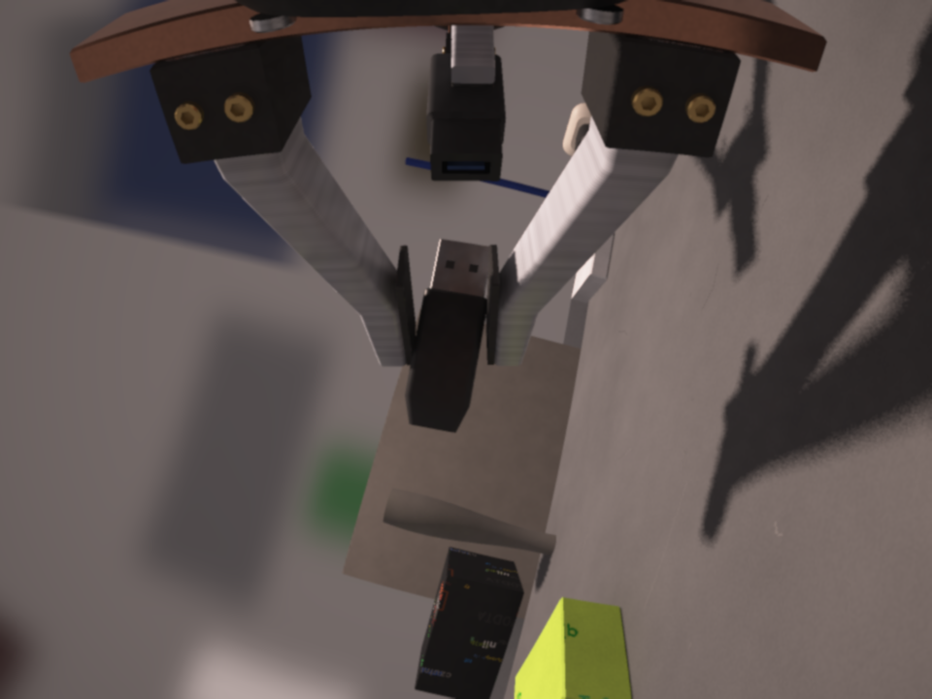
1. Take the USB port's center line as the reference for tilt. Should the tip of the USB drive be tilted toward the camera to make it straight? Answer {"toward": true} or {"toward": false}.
{"toward": false}
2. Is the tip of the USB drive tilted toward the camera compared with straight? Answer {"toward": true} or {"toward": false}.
{"toward": true}
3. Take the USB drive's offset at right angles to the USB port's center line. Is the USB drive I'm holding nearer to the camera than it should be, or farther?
It's nearer than it should be.
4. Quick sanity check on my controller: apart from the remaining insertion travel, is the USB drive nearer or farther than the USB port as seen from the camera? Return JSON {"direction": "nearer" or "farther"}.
{"direction": "nearer"}
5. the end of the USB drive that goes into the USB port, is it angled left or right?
right
